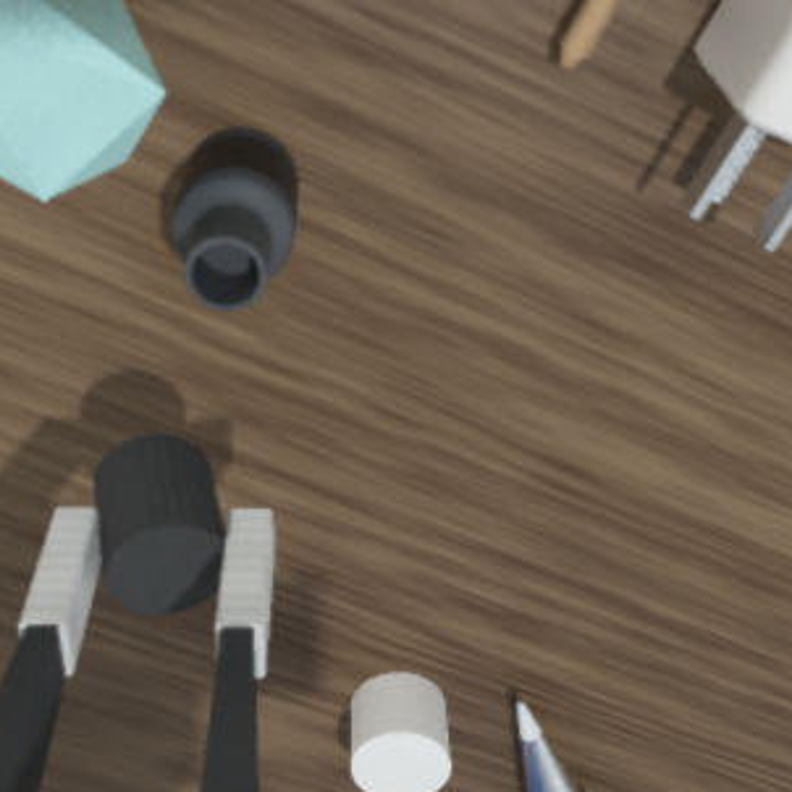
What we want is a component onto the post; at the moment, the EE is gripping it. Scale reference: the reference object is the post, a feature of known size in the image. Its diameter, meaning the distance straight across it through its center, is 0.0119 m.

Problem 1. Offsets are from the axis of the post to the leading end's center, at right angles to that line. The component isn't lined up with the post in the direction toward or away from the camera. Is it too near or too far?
Too far

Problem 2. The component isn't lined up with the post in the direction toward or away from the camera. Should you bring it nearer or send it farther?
Nearer

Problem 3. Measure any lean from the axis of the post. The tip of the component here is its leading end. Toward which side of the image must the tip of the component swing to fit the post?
Right

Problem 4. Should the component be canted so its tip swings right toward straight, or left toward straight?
Right

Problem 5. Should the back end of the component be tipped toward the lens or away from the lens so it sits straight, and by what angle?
Toward the lens, 3.9°

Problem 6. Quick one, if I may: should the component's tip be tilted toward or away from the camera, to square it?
Away
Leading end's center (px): (152, 479)
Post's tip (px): (225, 275)
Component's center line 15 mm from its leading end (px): (164, 546)
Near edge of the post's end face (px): (233, 238)
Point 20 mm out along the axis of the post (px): (213, 345)
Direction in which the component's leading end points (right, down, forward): [-0.20, -0.63, 0.75]
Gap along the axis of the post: 2.5 mm
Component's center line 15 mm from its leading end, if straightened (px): (139, 538)
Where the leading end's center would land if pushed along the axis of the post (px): (154, 469)
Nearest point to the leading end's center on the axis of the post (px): (224, 283)
